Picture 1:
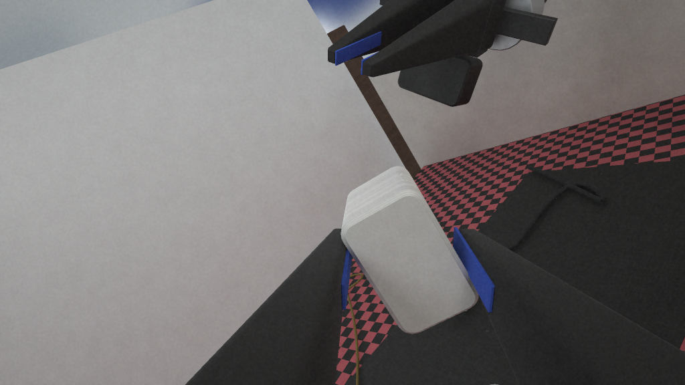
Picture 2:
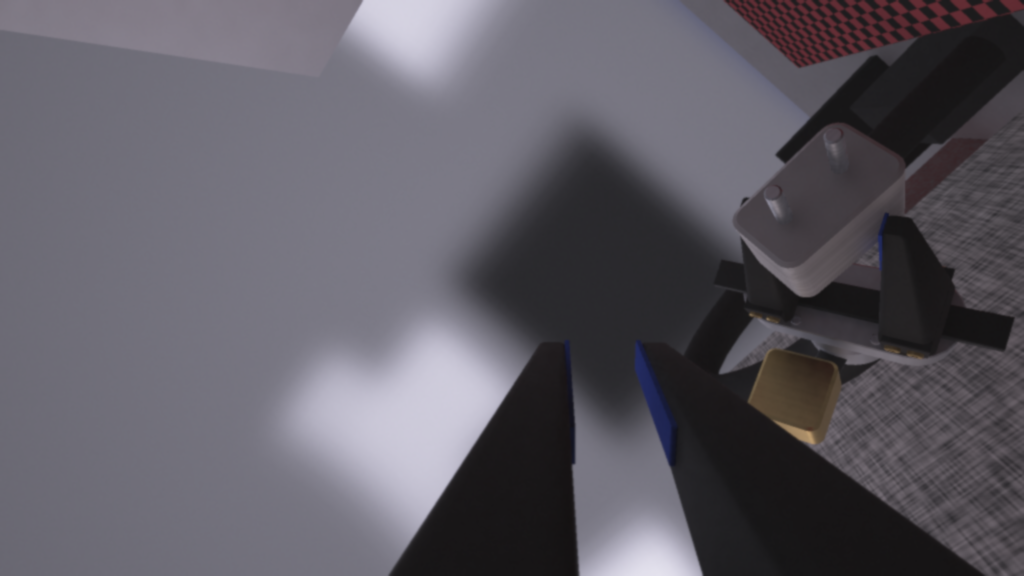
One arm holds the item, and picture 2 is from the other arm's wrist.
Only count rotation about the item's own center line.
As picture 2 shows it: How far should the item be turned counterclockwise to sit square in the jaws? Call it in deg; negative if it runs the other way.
30
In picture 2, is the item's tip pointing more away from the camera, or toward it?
Toward
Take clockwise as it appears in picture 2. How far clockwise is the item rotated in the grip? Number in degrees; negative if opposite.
30
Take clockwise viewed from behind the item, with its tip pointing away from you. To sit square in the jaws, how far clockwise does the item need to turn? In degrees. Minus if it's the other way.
30
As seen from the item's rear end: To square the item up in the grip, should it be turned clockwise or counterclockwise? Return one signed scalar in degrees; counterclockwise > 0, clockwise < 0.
-30
